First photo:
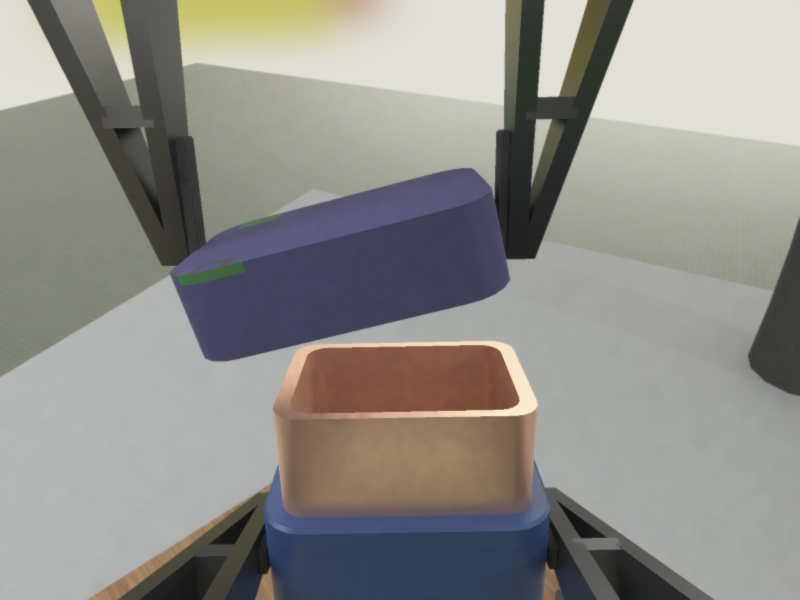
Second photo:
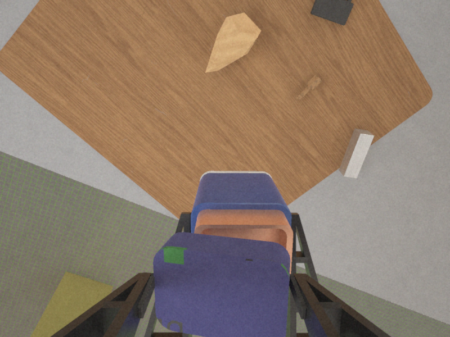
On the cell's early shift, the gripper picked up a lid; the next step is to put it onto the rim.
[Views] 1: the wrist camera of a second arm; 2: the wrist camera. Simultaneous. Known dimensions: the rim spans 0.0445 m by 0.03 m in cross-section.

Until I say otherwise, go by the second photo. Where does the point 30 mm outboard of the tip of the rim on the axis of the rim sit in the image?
(247, 295)
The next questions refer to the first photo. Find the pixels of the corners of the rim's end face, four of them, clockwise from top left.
(298, 344), (509, 340), (543, 415), (267, 420)
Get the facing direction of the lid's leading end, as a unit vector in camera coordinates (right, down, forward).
[0.25, 0.91, 0.33]
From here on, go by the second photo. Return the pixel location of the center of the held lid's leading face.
(226, 276)
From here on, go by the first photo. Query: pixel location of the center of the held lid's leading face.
(358, 292)
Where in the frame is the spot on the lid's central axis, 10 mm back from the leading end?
(342, 238)
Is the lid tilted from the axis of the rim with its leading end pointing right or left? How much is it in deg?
Right, 13°
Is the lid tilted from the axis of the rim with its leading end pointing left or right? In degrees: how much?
Right, 13°
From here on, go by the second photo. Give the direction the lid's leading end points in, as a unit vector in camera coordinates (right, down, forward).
[0.23, -0.23, 0.95]
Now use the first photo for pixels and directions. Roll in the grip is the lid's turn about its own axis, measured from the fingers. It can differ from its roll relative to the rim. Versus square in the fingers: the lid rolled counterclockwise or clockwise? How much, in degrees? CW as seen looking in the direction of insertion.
0°
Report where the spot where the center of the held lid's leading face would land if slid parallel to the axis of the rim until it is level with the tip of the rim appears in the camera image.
(362, 377)
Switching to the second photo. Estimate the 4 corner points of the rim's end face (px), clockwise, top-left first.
(193, 224), (293, 225), (290, 285), (194, 284)
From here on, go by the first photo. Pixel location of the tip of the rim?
(404, 375)
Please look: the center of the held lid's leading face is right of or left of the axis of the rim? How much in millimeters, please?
Left, 7.7 mm
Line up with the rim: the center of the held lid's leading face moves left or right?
Right
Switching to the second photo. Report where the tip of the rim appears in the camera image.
(243, 255)
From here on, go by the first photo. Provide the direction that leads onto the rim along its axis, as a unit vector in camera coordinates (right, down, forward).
[0.02, 0.94, 0.33]
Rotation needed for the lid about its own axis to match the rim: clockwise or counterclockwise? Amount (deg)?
0°
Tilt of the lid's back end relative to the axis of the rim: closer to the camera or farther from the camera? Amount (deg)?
0°
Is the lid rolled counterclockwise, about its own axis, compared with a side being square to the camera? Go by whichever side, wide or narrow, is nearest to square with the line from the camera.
No
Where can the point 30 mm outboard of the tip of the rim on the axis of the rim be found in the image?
(401, 215)
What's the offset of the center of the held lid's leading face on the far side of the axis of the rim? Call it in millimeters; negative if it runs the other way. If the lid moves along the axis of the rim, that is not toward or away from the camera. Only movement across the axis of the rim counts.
-0.3
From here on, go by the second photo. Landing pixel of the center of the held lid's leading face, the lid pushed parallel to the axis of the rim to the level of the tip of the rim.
(226, 256)
